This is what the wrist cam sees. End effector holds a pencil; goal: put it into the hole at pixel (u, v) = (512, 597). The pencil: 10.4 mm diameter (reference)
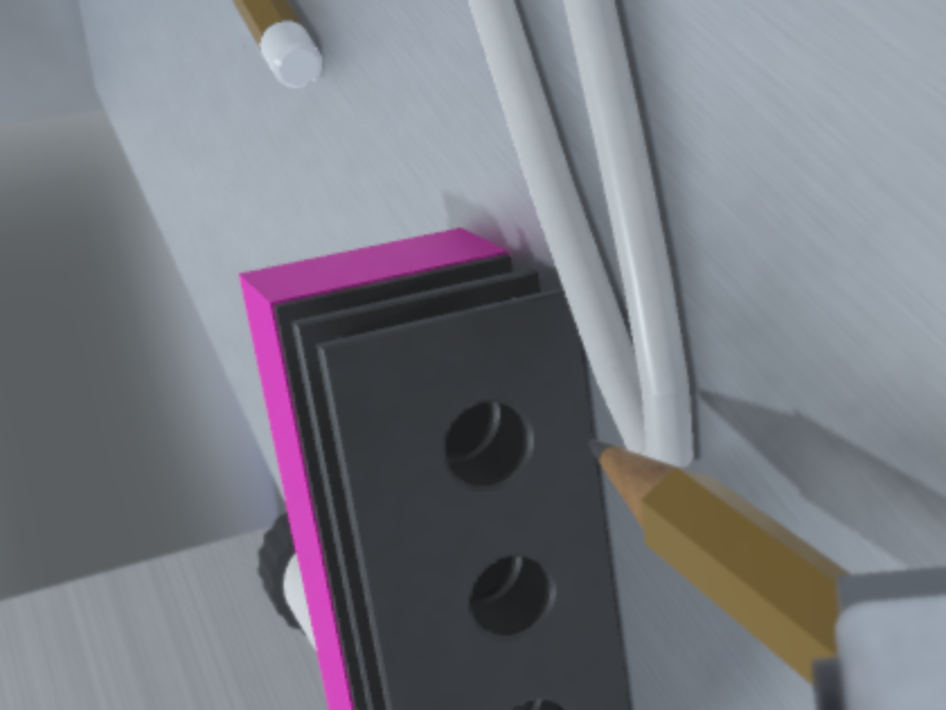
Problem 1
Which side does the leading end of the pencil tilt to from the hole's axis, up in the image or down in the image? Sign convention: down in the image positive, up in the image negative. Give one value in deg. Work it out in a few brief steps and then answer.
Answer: Leading end at (592,443)
50 mm back along its center line: (809,610)
If it were straight, that would be at (808,595)
The difference has a component of 15.9 px down in the image
At about 9.95 px/mm, that's 15.9 / 9.95 = 1.6 mm
Its tail end leans asin(1.6 / 50) = 2° that way, so its leading end points up in the image
Answer: -2

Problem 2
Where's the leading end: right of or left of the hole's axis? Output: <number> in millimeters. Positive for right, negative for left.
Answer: -2.9

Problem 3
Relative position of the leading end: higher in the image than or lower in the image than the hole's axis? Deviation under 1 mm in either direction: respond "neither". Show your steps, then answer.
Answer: Leading end at (592,443), hole at (512,597)
Gap along the axis ≈ 38.0 mm
Pushed straight in, it lands at (484,367)
Its miss has a component of 233.8 px up in the image
Scale that way ≈ 6.52 px/mm
Offset = 233.8 / 6.52 = 35.9 mm
Answer: higher
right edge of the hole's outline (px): (552,589)
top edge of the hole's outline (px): (511,558)
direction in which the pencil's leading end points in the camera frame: [-0.46, -0.28, 0.84]
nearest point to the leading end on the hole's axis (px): (618,707)
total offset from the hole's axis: 36.0 mm
